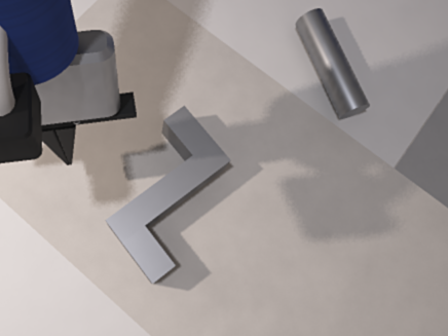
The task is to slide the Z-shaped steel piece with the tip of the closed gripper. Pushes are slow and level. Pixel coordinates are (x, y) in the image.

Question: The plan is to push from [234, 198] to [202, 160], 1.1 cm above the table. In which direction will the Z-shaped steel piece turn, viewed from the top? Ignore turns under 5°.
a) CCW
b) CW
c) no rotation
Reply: a
